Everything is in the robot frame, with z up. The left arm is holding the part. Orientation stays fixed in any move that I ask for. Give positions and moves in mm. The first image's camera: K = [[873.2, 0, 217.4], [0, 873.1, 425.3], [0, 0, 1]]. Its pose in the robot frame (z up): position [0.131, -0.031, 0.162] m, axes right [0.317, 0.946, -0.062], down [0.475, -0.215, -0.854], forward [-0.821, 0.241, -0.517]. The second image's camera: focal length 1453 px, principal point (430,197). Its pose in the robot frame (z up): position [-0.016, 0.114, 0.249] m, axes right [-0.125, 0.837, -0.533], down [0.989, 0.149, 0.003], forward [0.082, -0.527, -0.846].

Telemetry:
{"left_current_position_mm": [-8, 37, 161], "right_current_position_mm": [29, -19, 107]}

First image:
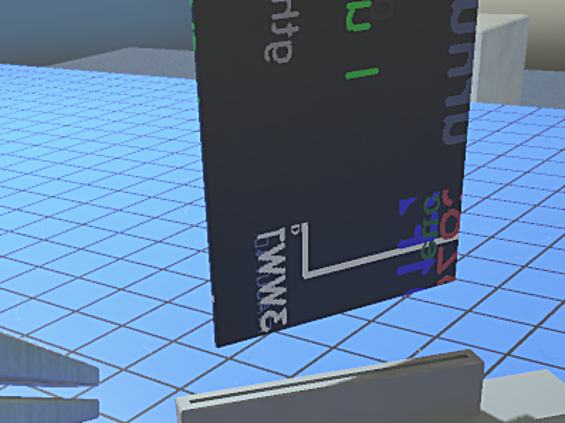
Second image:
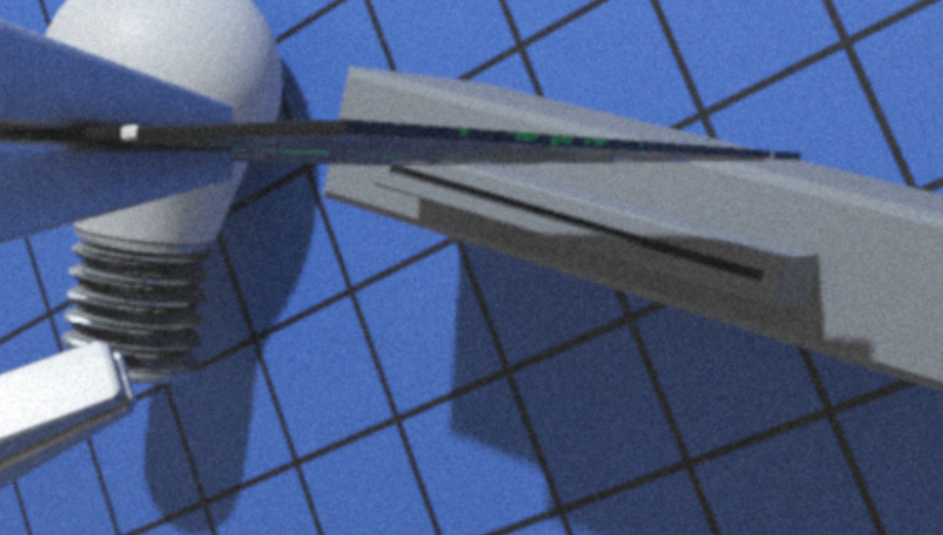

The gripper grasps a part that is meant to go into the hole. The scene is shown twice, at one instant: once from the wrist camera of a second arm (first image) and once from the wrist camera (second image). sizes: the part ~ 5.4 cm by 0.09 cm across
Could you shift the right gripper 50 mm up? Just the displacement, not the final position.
[0, 0, 50]
